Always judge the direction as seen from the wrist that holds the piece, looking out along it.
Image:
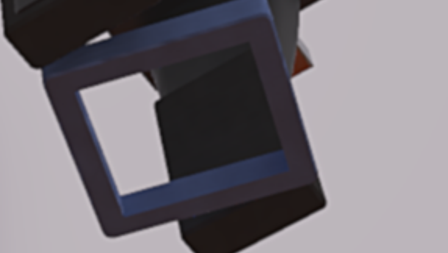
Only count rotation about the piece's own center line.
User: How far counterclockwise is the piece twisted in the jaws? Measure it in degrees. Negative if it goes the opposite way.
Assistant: +16.1
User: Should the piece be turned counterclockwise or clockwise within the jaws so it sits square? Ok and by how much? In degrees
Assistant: Clockwise, 16.1°
